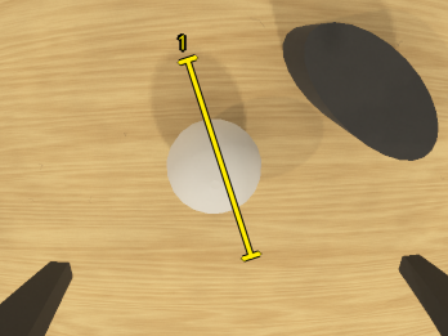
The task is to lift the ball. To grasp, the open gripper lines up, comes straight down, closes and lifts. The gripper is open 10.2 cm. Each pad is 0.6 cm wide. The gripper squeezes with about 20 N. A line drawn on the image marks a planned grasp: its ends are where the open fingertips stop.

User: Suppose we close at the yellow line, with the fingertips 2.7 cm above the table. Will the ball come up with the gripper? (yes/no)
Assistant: yes
